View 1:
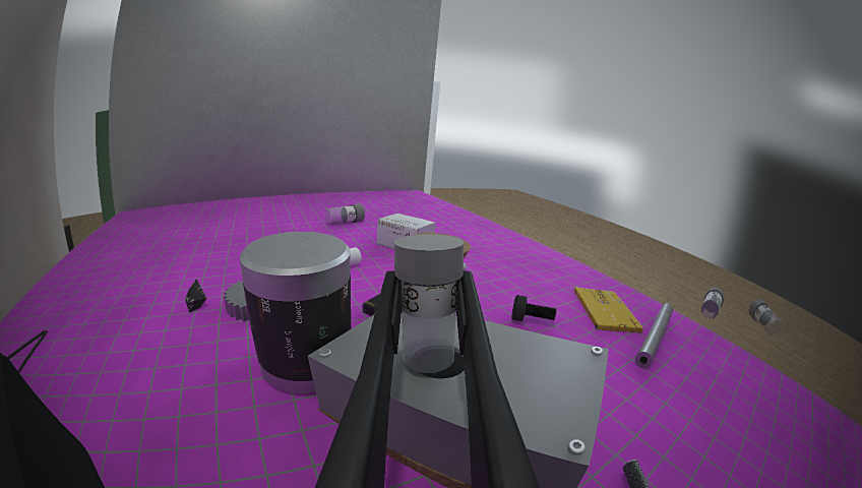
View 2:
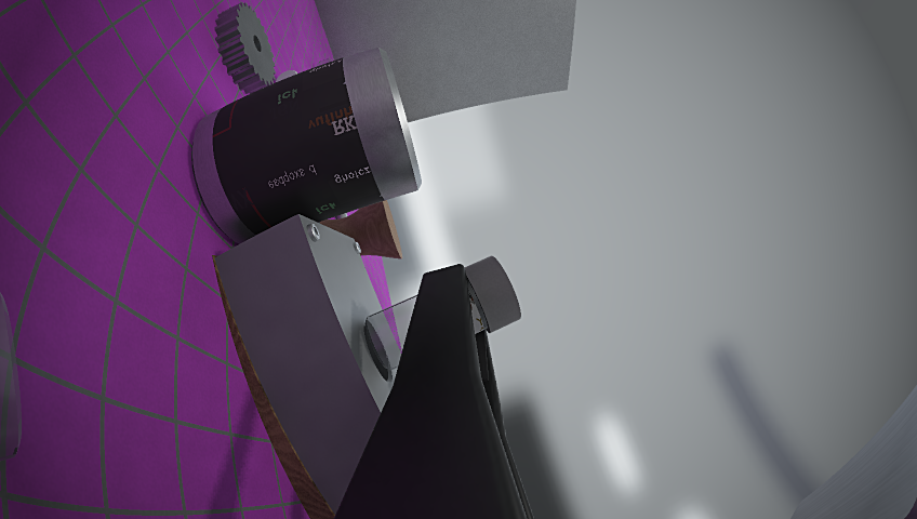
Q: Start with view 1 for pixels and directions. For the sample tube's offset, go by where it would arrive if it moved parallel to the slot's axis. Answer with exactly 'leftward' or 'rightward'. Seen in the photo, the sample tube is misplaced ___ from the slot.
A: leftward
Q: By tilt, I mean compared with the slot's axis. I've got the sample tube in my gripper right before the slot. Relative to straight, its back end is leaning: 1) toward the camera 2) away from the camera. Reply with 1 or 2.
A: 2
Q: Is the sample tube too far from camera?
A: No
